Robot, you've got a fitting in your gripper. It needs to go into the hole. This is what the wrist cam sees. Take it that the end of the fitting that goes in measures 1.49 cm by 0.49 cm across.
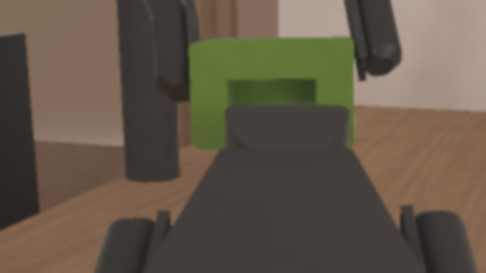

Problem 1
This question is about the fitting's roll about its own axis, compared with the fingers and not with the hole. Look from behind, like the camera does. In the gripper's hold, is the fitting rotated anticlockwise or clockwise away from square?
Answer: It's rotated clockwise by 2 degrees.
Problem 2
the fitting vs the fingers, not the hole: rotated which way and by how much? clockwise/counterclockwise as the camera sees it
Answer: clockwise, 2°
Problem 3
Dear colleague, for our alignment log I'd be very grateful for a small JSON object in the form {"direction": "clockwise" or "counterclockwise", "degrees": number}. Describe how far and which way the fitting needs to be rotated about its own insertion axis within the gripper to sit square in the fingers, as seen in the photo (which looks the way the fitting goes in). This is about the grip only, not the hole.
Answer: {"direction": "counterclockwise", "degrees": 2}
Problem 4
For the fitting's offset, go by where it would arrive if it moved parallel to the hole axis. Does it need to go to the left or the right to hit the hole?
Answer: left
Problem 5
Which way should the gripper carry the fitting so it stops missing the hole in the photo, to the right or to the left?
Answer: It should carry it to the left.
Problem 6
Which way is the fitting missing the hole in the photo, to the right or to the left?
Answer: It's missing it to the right.
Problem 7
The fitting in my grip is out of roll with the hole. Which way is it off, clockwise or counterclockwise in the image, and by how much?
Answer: Clockwise, by 2°.
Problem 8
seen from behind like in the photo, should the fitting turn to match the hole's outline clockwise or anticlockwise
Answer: anticlockwise
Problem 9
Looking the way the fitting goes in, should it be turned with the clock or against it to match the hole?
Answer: Against it
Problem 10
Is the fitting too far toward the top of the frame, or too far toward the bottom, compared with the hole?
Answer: Too far toward the bottom
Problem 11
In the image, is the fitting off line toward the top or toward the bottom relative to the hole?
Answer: Toward the bottom
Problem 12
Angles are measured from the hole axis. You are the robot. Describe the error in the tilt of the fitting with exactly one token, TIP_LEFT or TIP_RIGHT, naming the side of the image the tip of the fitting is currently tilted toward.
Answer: TIP_LEFT
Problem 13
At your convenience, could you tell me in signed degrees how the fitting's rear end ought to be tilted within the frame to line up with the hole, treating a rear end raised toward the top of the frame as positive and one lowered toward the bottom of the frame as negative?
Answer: +20°
